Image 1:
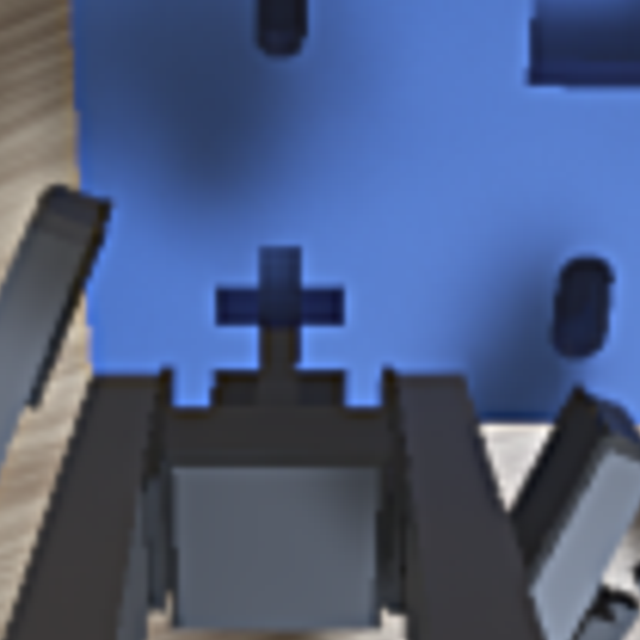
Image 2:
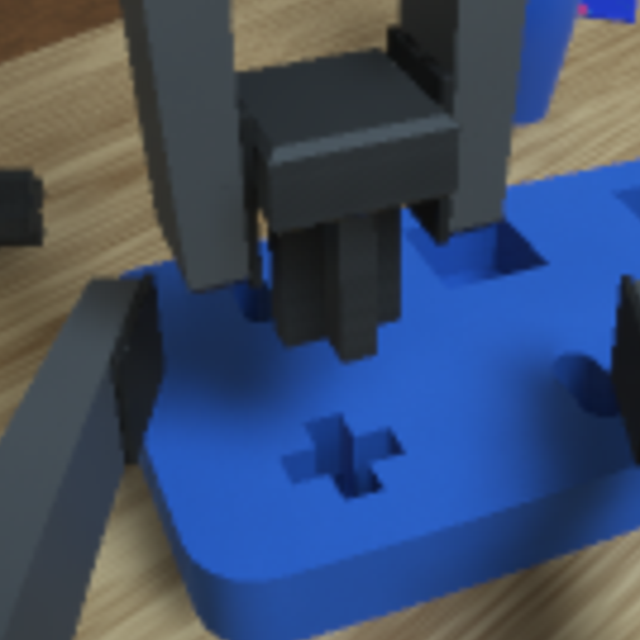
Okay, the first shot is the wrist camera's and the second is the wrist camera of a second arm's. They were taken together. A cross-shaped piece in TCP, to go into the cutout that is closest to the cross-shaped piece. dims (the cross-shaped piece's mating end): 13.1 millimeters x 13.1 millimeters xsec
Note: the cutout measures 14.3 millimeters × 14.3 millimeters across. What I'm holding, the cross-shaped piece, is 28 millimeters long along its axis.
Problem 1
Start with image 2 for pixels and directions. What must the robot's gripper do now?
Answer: It's lined up and straight, so push it straight in.
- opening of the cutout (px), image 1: (279, 305)
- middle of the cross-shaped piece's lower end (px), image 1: (279, 387)
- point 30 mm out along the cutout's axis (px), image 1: (278, 447)
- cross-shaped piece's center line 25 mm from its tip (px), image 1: (276, 531)
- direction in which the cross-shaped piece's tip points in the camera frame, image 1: [0.01, -0.48, 0.87]
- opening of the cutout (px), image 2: (342, 455)
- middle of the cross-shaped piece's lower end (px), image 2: (337, 324)
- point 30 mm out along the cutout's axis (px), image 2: (336, 245)
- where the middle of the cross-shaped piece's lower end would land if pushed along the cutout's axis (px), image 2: (341, 452)
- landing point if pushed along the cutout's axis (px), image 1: (280, 301)
